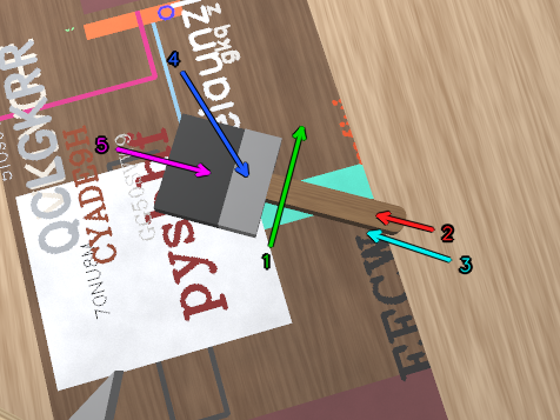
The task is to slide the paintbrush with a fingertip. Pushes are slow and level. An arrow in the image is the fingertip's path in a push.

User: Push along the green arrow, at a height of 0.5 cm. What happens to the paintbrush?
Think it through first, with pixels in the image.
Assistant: The push goes from [270, 245] to [301, 128].
In the image, it goes mostly up.
The center of mass is at [255, 184].
The push's line passes right of the center of mass.
Pushing up, right of the center of mass, turns it counterclockwise.
Answer: It slides, and turns counterclockwise by about 45° (seen from above).
